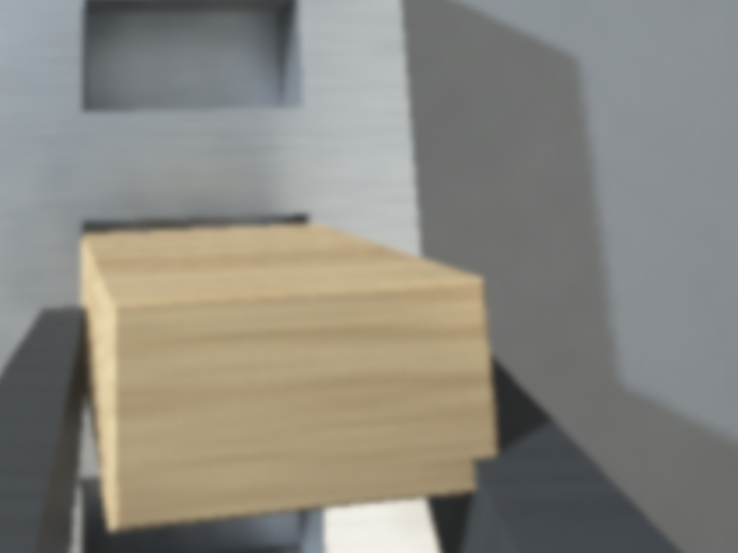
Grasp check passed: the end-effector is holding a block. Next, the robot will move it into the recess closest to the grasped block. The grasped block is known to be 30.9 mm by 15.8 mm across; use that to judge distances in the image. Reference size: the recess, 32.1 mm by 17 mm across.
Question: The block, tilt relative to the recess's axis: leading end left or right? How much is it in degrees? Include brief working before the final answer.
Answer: Leading end at (205, 294)
30 mm back along its center line: (264, 352)
If it were straight, that would be at (236, 348)
The difference has a component of 28.4 px right
At about 10.64 px/mm, that's 28.4 / 10.64 = 2.7 mm
Its back end leans asin(2.7 / 30) = 5° that way, so its leading end points left
Final answer: 5° left
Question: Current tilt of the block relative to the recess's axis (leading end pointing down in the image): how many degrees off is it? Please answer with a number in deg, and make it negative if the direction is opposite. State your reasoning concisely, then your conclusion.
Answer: Leading end at (205, 294)
30 mm back along its center line: (264, 352)
If it were straight, that would be at (236, 348)
The difference has a component of 5.2 px down in the image
At about 11.62 px/mm, that's 5.2 / 11.62 = 0.4 mm
Its back end leans asin(0.4 / 30) = 1° that way, so its leading end points up in the image
Final answer: -1
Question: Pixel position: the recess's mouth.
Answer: (198, 281)
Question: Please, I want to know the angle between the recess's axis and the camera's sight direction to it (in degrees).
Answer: 10
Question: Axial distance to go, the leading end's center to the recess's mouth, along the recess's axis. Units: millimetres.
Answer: Hard to tell from nearly end-on: roughly 1 to 15 mm. A side view would settle it.
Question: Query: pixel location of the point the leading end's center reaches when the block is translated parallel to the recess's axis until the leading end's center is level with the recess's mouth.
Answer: (198, 281)
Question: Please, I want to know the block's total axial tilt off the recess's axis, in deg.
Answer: 5
